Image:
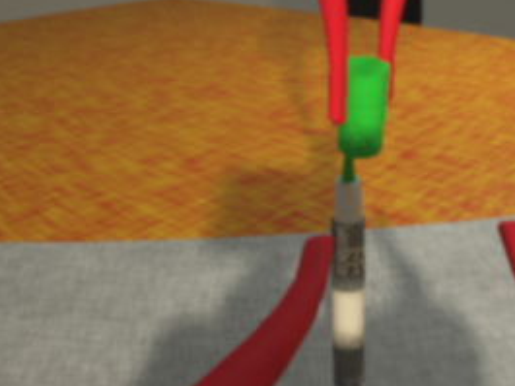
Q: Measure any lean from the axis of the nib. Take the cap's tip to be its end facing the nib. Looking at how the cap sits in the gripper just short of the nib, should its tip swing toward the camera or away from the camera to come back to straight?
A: Its tip should swing 12.0° toward the camera.
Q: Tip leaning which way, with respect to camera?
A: Away from the camera.
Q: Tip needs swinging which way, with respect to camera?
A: Toward the camera.
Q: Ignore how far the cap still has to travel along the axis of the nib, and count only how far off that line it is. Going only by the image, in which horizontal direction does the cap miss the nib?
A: Rightward
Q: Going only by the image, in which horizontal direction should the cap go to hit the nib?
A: Leftward
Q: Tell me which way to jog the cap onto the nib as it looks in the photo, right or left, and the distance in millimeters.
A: Left, 3.5 millimeters
